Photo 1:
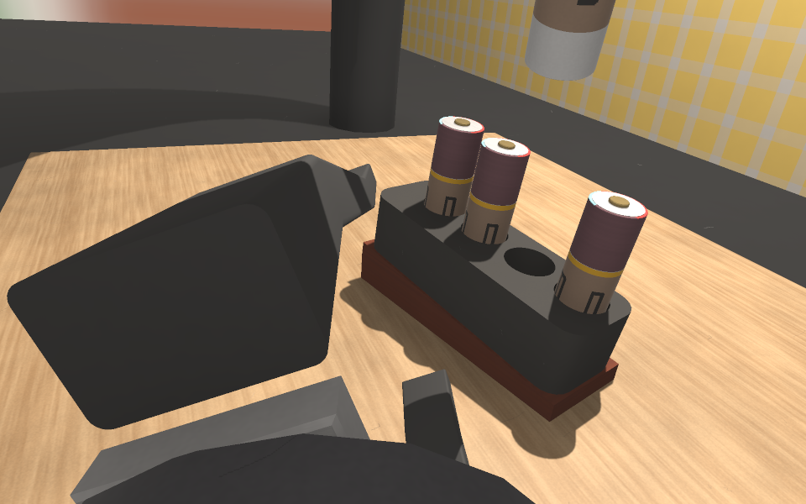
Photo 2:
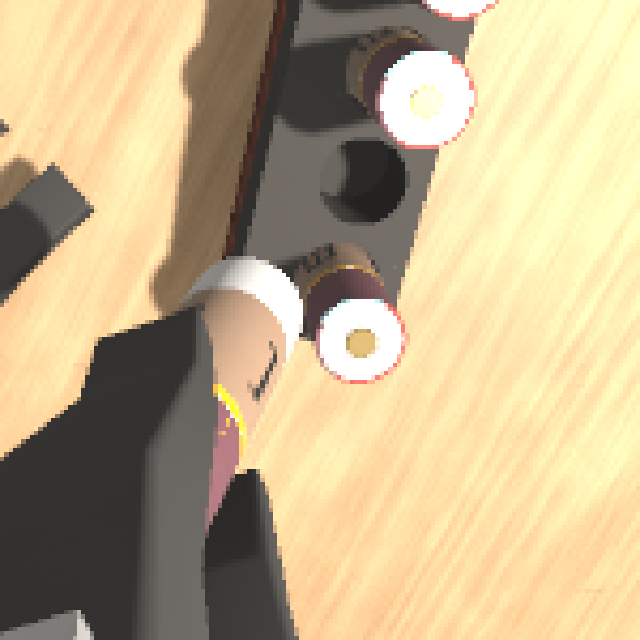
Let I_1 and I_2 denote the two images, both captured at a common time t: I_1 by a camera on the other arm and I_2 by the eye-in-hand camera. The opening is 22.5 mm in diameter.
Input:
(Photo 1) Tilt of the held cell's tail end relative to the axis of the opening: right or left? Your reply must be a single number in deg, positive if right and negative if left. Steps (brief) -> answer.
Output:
Tip at [559, 63]
10 mm back along its center line: [567, 30]
If it were straight, that would be at [569, 27]
The difference has a component of 1.1 px left
At about 3.54 px/mm, that's 1.1 / 3.54 = 0.3 mm
Its tail end leans asin(0.3 / 10) = 2° that way, so its tip points right
Final answer: -2
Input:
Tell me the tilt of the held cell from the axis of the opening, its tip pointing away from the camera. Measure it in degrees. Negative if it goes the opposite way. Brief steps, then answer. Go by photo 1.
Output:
Tip at [559, 63]
10 mm back along its center line: [567, 30]
If it were straight, that would be at [569, 27]
The difference has a component of 1.4 px towards the camera
At about 0.48 px/mm, that's 1.4 / 0.48 = 2.9 mm
Its tail end leans asin(2.9 / 10) = 17° that way, so its tip points away from the camera
Final answer: 17
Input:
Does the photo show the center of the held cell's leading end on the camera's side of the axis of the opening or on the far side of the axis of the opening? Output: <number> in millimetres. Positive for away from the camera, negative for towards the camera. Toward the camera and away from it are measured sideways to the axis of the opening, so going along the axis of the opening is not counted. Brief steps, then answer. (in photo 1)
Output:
Photo 1: tip at [559, 63], opening at [529, 261]
Photo 2: tip at [246, 310], opening at [363, 181]
Let g be the gap along the axis, d the offset away from photo 1's camera, and s the offset to the right in photo 1
s ≈ -9.9 mm
In photo 1 it looks 59.3 mm out along the axis: 0.87 g + 0.49 d + 0.01 s = 59.3
In photo 2 it looks -30.2 mm across the axis (right is positive): 0.97 d - 0.23 s = -30.2
Solving: g = 87.1 mm, d = -33.5 mm
Final answer: -33.5
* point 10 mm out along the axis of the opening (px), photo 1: [535, 241]
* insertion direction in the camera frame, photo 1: [-0.14, 0.84, 0.53]
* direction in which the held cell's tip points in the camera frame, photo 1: [-0.01, 0.67, 0.74]
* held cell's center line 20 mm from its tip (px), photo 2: [219, 357]
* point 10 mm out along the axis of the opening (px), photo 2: [369, 191]
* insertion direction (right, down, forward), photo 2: [-0.03, -0.36, 0.93]
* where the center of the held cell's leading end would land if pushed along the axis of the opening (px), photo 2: [225, 194]
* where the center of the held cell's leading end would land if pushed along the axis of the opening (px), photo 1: [493, 295]
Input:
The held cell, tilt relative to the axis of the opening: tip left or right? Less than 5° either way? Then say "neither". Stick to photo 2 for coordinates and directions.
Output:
right
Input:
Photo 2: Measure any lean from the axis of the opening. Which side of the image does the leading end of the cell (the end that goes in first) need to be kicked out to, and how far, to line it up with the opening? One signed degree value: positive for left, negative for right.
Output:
17°
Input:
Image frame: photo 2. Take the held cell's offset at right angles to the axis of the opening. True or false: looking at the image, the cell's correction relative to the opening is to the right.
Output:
True
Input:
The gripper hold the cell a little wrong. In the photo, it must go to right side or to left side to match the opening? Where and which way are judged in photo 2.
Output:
Right side
